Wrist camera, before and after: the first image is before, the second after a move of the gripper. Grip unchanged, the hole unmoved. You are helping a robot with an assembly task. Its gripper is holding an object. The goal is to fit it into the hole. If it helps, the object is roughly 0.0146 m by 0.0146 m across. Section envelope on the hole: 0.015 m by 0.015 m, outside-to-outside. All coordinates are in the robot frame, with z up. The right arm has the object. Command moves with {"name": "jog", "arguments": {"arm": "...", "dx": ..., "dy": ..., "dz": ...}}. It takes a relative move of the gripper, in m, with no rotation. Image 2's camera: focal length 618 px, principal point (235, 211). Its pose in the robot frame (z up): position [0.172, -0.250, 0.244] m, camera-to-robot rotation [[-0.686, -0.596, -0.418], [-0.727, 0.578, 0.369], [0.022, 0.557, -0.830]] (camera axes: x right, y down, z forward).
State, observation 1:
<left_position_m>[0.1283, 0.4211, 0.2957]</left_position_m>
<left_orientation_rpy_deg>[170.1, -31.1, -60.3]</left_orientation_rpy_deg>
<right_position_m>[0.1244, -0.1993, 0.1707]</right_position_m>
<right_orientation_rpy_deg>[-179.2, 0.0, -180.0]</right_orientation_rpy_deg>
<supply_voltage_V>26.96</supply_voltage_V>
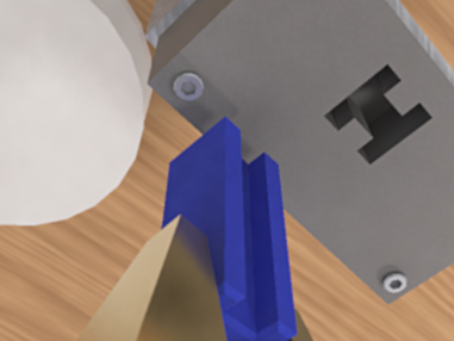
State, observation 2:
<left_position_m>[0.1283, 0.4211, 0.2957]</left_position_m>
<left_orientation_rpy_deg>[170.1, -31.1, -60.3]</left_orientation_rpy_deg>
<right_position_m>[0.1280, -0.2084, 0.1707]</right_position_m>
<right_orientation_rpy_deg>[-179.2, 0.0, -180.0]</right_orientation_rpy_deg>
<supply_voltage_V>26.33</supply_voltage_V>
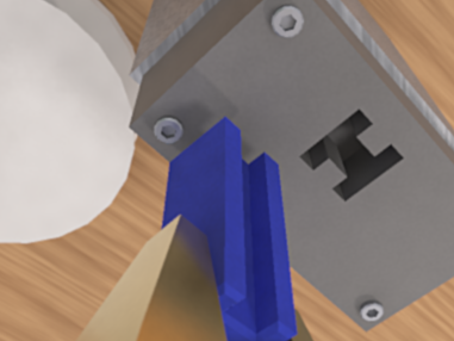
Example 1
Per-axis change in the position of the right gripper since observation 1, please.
[0.0036, -0.0091, 0.0000]
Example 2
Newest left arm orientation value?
[170.1, -31.1, -60.3]
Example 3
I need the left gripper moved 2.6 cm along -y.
{"name": "jog", "arguments": {"arm": "left", "dx": 0.0000, "dy": -0.0260, "dz": 0.0000}}
